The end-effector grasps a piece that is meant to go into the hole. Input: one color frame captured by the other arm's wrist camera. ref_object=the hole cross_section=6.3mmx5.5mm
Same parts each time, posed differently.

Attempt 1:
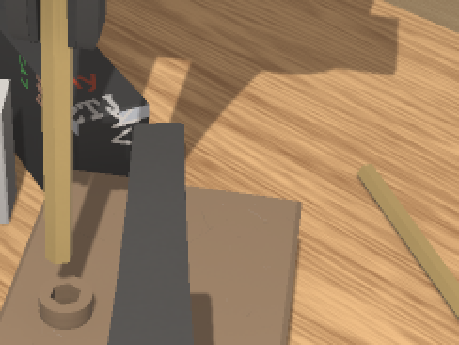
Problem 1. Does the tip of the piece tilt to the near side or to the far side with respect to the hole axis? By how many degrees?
near side, 2 deg
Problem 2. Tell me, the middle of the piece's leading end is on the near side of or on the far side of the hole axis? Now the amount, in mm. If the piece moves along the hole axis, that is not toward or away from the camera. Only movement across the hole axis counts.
far side, 2.5 mm

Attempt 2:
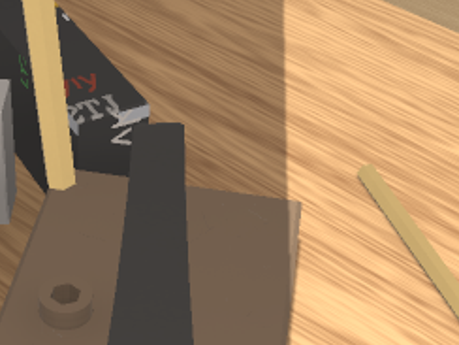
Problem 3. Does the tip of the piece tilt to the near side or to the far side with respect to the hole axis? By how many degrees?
near side, 3 deg
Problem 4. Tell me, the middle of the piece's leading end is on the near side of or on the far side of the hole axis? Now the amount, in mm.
near side, 1.3 mm

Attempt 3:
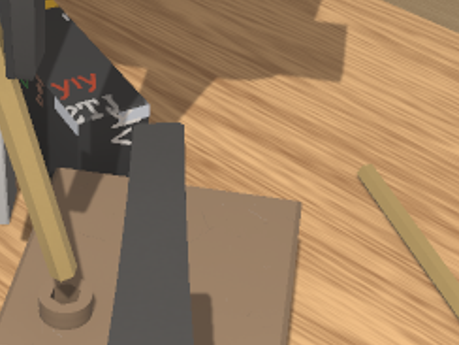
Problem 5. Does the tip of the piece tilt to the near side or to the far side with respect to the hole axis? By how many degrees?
far side, 1 deg
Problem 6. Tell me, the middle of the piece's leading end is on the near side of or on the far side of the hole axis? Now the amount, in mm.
near side, 0.3 mm

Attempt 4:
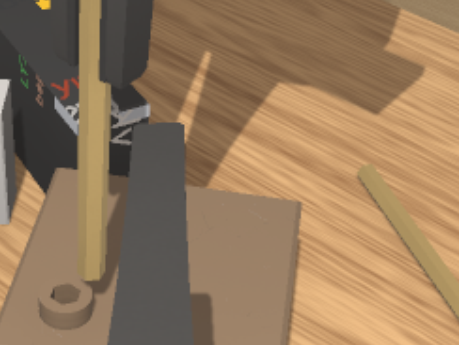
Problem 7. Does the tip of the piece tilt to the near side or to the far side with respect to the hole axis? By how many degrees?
far side, 1 deg
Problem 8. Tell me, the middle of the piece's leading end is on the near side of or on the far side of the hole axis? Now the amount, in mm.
far side, 2.4 mm

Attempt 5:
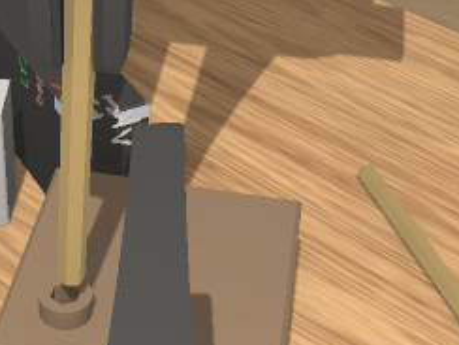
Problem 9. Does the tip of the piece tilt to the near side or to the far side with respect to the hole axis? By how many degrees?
near side, 3 deg
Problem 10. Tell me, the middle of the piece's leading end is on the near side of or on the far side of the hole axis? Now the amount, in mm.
near side, 0.4 mm

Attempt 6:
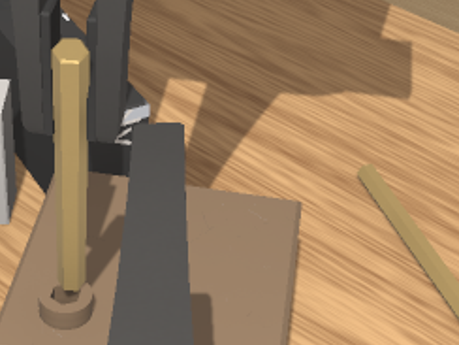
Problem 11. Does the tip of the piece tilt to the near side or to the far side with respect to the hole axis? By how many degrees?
far side, 16 deg
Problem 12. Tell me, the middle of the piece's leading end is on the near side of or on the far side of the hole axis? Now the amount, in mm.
far side, 2.9 mm
